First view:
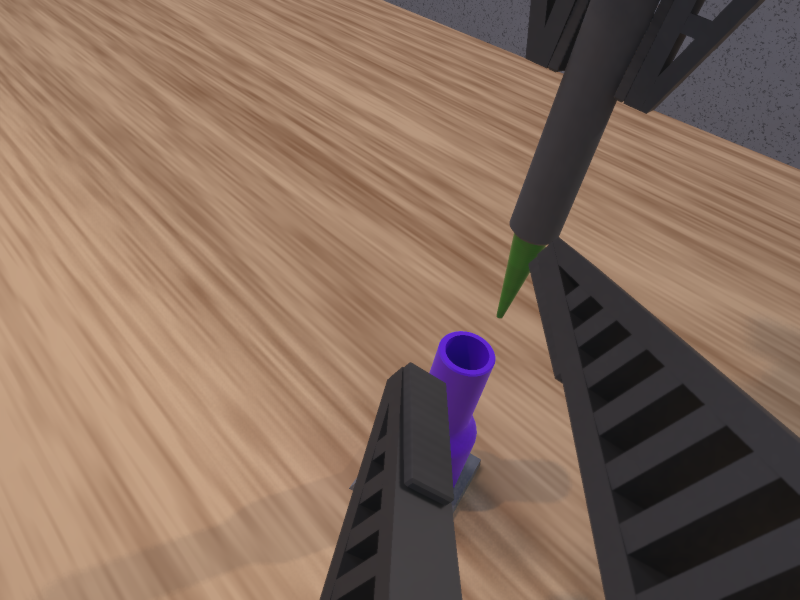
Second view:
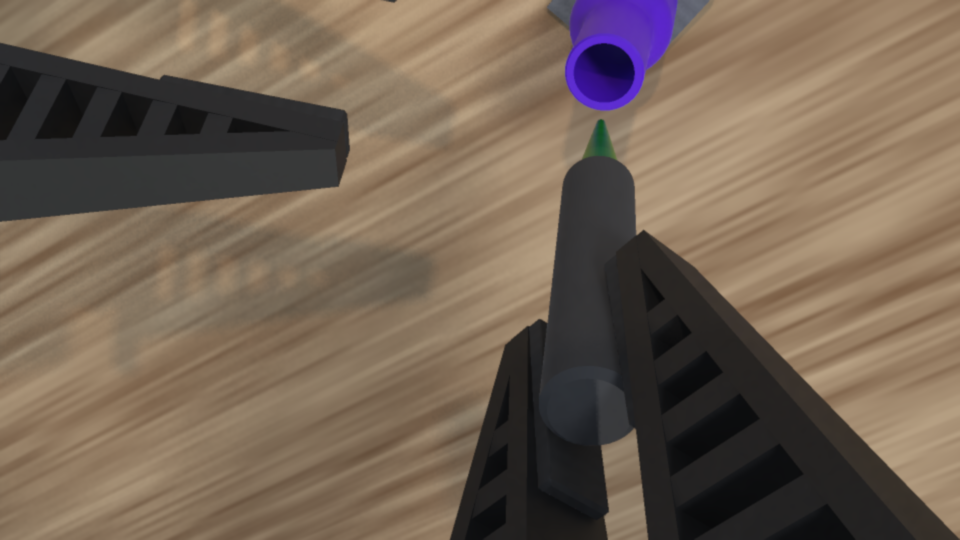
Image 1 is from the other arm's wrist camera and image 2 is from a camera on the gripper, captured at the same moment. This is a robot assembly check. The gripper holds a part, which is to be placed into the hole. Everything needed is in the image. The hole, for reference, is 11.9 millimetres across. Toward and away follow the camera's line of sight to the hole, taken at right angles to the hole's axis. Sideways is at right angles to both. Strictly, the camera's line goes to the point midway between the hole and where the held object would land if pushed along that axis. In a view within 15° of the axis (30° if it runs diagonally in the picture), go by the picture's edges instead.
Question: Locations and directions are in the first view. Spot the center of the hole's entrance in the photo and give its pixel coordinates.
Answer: (467, 352)
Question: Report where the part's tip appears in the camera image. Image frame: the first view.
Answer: (499, 316)
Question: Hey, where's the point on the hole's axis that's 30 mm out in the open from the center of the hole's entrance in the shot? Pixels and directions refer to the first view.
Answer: (499, 269)
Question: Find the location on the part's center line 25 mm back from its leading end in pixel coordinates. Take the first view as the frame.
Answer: (531, 235)
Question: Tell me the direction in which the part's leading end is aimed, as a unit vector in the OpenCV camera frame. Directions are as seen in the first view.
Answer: [-0.20, 0.76, 0.62]
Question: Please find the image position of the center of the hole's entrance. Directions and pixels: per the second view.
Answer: (604, 73)
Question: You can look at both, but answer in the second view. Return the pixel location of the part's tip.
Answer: (600, 123)
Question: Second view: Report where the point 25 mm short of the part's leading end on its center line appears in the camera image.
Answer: (598, 183)
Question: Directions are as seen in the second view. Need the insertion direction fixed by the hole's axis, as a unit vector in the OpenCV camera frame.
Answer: [0.22, -0.48, 0.85]
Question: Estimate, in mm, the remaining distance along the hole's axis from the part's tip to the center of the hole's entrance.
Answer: 12.8 mm
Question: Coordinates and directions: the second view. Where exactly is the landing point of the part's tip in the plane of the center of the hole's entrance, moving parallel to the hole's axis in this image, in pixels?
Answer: (608, 100)
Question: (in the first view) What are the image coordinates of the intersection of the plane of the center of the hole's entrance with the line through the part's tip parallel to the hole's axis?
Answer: (486, 349)
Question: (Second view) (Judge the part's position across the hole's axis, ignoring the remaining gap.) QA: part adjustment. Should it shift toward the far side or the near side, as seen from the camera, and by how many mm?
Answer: Near side, 5.0 mm
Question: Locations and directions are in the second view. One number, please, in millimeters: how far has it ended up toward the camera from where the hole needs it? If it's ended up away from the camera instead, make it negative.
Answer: -5.0 mm
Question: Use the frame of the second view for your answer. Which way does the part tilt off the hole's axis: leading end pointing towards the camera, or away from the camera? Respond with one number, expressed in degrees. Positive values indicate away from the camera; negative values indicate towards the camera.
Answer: -1
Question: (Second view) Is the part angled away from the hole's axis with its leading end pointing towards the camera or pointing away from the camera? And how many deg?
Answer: 1° towards
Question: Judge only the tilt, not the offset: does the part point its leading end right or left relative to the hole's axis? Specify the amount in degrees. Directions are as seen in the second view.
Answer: 6° left
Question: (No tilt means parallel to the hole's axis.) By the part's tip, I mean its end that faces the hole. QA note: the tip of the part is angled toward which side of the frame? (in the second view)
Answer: Left
